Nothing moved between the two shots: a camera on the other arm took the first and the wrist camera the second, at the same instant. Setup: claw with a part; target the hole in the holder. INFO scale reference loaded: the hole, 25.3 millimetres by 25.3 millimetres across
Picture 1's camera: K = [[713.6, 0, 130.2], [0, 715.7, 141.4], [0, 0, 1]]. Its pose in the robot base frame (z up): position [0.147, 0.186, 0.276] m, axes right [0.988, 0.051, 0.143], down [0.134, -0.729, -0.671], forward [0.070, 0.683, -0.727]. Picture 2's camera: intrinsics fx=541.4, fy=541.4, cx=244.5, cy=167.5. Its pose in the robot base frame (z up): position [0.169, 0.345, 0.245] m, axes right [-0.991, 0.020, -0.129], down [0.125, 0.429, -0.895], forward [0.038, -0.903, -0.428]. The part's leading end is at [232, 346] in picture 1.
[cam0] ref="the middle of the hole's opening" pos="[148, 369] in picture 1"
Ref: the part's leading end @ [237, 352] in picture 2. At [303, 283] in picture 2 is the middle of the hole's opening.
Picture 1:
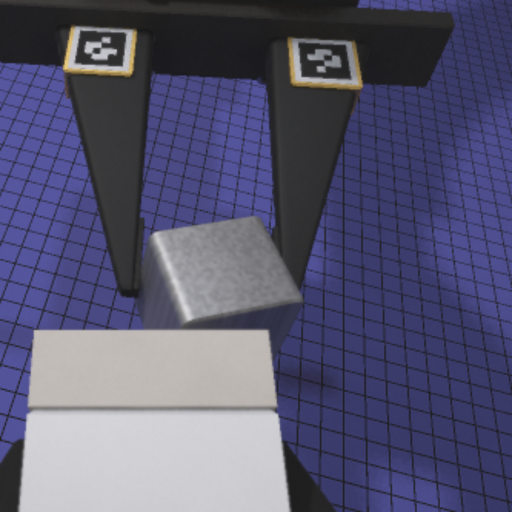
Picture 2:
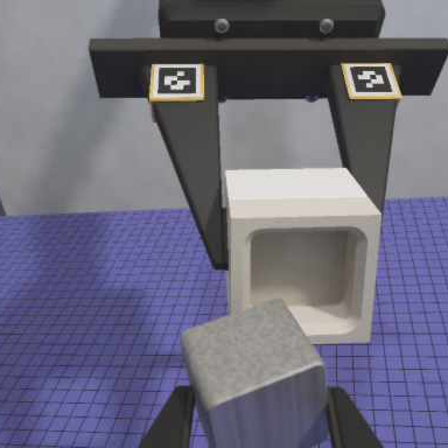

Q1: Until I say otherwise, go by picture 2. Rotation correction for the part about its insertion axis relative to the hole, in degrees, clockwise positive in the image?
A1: +8.5
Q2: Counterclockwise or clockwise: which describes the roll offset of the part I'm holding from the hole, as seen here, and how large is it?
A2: Counterclockwise, 8.5°.
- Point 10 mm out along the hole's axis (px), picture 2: [311, 307]
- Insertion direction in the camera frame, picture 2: [-0.07, -0.32, 0.94]
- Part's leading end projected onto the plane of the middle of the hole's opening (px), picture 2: [235, 329]
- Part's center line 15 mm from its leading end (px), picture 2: [262, 403]
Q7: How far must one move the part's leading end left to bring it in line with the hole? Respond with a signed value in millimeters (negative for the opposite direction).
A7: -18.2
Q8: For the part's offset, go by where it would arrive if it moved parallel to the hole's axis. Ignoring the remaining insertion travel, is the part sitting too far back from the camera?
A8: Yes.
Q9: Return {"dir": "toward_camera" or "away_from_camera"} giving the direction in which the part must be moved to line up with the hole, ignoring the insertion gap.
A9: {"dir": "toward_camera"}
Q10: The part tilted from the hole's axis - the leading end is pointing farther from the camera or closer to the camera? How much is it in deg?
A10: 10.3 degrees closer
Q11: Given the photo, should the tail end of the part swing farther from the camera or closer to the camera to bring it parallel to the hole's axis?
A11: Closer
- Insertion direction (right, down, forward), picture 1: [0.00, 0.80, -0.60]
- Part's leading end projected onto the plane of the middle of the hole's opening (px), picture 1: [236, 392]
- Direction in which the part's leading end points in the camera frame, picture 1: [0.28, 0.69, -0.66]
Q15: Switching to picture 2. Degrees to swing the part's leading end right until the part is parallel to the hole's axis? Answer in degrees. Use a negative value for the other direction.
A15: 14.8
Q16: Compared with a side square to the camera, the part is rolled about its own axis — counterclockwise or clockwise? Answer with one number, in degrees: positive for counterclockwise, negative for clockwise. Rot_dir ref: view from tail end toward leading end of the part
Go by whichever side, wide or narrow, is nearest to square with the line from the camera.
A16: -11.8
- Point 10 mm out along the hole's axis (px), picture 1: [147, 313]
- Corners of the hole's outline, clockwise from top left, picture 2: [251, 236], [360, 233], [352, 326], [250, 330]
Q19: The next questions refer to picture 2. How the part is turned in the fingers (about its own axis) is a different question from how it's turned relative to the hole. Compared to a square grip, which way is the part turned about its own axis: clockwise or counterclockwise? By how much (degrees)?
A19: 6.9 degrees counterclockwise
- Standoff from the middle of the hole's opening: 8.6 mm
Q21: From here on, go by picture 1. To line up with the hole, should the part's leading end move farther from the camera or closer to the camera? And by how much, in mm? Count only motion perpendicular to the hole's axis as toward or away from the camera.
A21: 13.5 mm closer
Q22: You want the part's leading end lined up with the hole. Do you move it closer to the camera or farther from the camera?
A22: Closer
